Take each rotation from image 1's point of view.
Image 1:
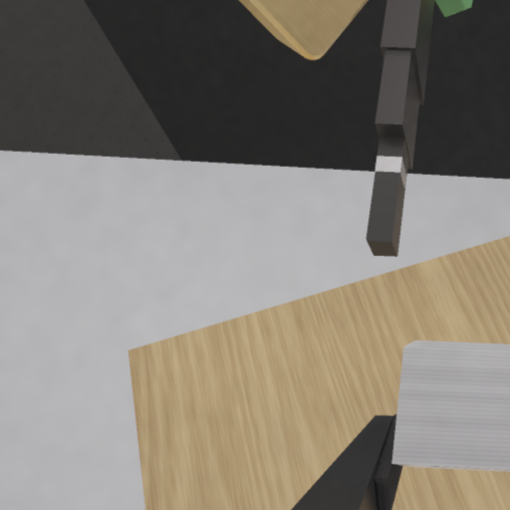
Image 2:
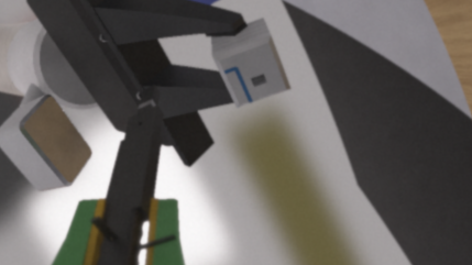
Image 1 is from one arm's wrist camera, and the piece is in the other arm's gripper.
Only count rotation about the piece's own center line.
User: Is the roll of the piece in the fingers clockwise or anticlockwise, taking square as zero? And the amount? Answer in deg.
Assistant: 26° clockwise
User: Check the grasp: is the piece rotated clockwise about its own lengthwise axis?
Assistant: yes
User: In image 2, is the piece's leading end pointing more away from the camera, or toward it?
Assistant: away
